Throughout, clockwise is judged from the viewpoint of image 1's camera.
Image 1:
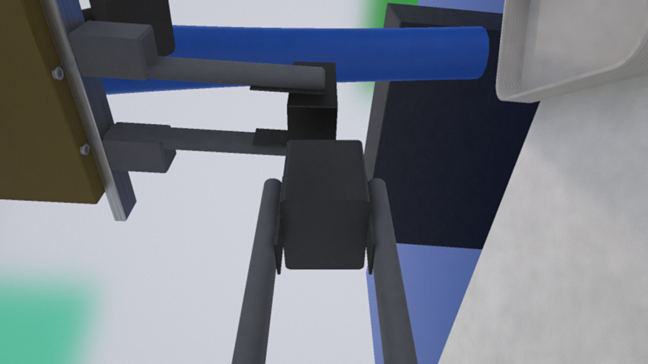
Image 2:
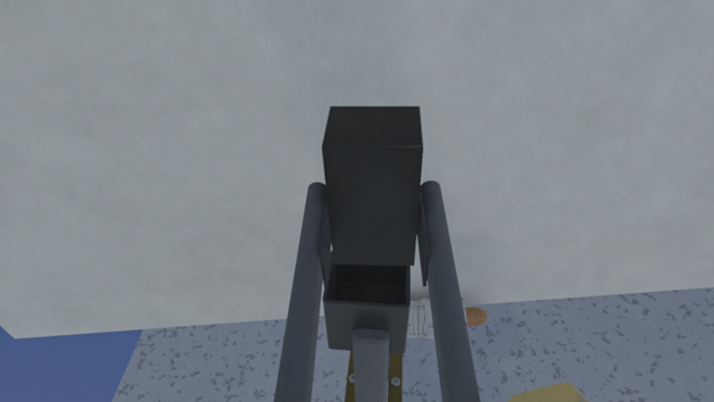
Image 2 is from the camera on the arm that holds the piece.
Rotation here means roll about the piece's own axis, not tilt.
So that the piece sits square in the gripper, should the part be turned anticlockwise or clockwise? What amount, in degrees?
Clockwise, 2 degrees
